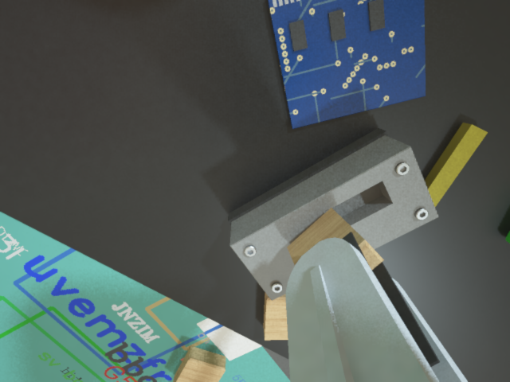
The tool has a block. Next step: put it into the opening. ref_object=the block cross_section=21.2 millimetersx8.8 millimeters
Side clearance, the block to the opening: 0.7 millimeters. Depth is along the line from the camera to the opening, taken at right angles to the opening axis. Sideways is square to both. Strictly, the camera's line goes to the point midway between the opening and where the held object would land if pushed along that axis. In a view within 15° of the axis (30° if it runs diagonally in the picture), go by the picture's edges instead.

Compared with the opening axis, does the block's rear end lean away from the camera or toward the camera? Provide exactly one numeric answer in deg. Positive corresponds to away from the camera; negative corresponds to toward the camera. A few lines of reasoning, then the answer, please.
Leading end at (315,234)
10 mm back along its center line: (324,247)
If it were straight, that would be at (323,250)
The difference has a component of 1.7 px toward the camera
At about 2.56 px/mm, that's 1.7 / 2.56 = 0.7 mm
Its rear end leans asin(0.7 / 10) = 4° that way, so its leading end points away from the camera
Answer: -4
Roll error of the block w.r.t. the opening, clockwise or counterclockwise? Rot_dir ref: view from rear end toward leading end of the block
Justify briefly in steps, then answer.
Across its leading end, its midline runs from (296,252) to (336,216)
Matched to the opening, that would run from (292,248) to (339,220)
So it's rolled about 12° counterclockwise
Answer: Counterclockwise
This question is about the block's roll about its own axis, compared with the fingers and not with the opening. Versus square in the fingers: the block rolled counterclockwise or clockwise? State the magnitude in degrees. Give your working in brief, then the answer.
Across its leading end, its midline runs from (296,252) to (336,216)
Square in the fingers, that would run from (298,253) to (334,214)
So it's rolled about 6° clockwise
Answer: Clockwise, 6°
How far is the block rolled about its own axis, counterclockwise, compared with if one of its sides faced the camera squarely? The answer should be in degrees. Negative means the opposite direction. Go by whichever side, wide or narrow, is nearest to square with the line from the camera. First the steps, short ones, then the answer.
Across its leading end, its midline runs from (296,252) to (336,216)
Square to the camera, that would run from (293,249) to (338,219)
So it's rolled about 9° counterclockwise
Answer: +9
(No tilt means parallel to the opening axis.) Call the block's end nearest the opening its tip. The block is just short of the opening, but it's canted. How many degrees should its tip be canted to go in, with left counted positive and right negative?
-6°
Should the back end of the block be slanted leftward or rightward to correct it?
It should be slanted leftward.
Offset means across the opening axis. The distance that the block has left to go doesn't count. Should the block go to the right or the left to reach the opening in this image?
The right
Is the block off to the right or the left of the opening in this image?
The left
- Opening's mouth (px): (358,207)
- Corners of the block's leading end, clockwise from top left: (289,246), (330,209), (342,222), (302,258)
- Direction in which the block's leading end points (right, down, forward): [-0.09, -0.27, 0.96]
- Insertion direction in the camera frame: [-0.04, -0.37, 0.93]
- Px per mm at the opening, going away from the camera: 2.4
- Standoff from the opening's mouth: 1.9 mm
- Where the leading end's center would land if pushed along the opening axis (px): (314,231)
